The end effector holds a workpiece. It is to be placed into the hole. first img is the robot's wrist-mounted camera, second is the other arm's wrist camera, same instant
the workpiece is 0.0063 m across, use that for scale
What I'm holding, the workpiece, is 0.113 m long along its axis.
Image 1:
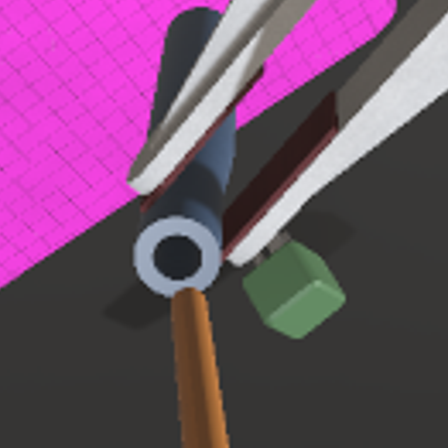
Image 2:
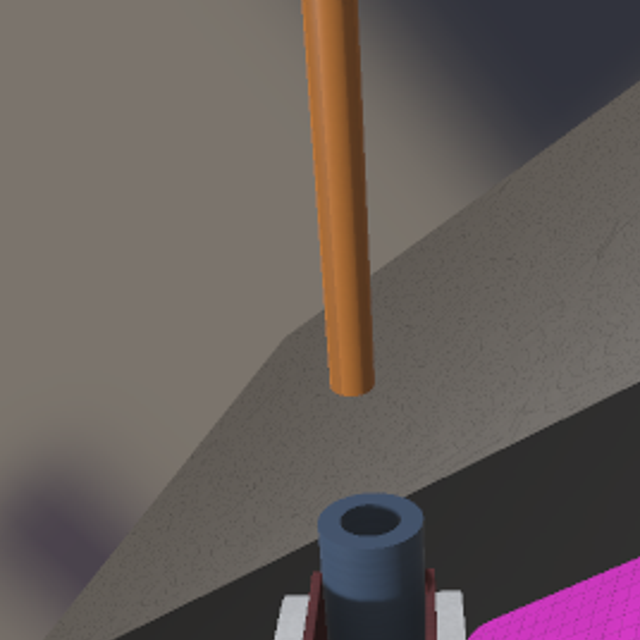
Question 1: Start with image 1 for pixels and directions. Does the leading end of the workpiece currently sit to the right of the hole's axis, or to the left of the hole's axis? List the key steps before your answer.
Tip at (188, 304), hole at (177, 257)
Gap along the axis ≈ 24.7 mm
Pushed straight in, it lands at (193, 248)
Its miss has a component of 15.1 px to the right
Scale that way ≈ 5.31 px/mm
Offset = 15.1 / 5.31 = 2.8 mm
Answer: Right
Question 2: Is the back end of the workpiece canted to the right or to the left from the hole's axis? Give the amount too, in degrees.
4° right
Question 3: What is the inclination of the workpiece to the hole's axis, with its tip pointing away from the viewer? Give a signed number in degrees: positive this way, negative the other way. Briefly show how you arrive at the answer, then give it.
If it were straight, the workpiece would be seen about 25° from end-on
It's seen about 18° from end-on
Its back end leans 25 - 18 = 7° toward the viewer, so its tip points away from the viewer
Answer: 7
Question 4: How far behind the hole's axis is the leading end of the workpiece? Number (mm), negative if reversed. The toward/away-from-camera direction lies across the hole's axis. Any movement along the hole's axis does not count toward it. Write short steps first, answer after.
Image 1: tip at (188, 304), hole at (177, 257)
Image 2: tip at (352, 383), hole at (370, 519)
Let g be the gap along the axis, d the offset away from image 1's camera, and s the offset to the right in image 1
s ≈ 2.8 mm
In image 1 it looks 7.8 mm out along the axis: 0.4 g + 0.92 d - 0.01 s = 7.8
In image 2 it looks 19.2 mm out along the axis: 0.85 g + 0.46 d - 0.26 s = 19.2
Solving: g = 24.6 mm, d = -2.2 mm
Answer: -2.2
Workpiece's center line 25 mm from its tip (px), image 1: (194, 353)
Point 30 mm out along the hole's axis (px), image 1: (169, 327)
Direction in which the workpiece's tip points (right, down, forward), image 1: [-0.09, -0.37, 0.92]
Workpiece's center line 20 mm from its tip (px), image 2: (344, 253)
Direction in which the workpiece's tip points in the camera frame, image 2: [0.02, 0.78, 0.62]
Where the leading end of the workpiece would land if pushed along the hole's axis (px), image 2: (362, 532)
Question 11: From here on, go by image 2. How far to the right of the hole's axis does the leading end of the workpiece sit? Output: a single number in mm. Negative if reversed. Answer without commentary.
-1.4
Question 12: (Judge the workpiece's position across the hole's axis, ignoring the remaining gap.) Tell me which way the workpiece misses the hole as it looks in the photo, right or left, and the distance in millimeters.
Left, 1.4 millimeters
